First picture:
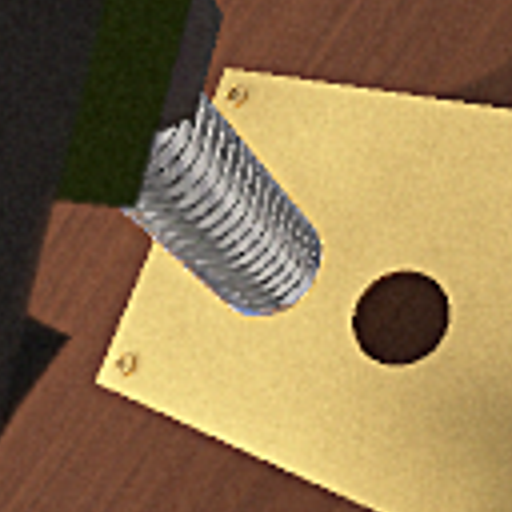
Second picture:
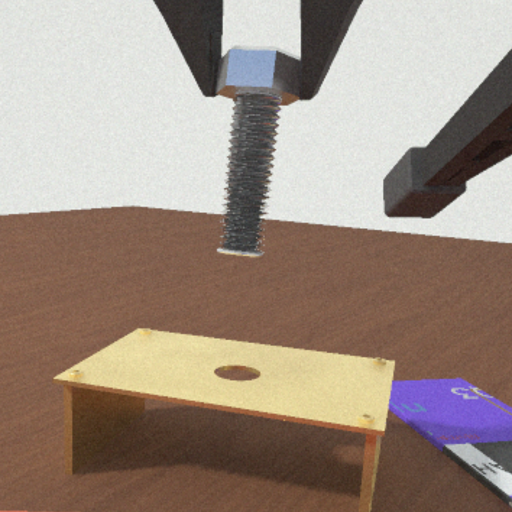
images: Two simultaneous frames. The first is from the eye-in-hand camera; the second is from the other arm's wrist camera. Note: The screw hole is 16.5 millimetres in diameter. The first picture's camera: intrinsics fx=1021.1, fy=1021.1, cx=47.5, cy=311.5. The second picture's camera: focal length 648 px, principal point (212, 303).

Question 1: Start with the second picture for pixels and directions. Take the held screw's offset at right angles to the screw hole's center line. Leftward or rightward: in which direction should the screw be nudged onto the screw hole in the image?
Rightward
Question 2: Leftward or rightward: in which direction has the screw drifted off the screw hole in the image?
Leftward
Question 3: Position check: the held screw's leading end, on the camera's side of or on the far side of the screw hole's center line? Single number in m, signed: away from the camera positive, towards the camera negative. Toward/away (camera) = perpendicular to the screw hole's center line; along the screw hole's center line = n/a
-0.0040
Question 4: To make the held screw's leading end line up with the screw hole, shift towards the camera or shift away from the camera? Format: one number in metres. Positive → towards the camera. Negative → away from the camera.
-0.0040
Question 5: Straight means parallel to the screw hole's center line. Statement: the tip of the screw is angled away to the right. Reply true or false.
false
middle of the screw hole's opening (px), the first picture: (399, 317)
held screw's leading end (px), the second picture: (239, 254)
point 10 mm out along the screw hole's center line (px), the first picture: (375, 301)
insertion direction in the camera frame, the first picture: [0.63, 0.26, 0.73]
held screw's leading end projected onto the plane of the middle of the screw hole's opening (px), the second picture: (233, 376)
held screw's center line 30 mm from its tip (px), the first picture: (165, 156)
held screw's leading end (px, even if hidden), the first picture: (268, 265)
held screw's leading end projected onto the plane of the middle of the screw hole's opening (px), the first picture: (389, 340)
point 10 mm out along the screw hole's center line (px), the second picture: (238, 345)
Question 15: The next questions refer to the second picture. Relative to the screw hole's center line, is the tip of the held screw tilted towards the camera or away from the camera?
towards
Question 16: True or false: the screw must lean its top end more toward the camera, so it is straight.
True
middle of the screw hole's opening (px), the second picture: (237, 372)
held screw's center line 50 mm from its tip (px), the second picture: (257, 99)
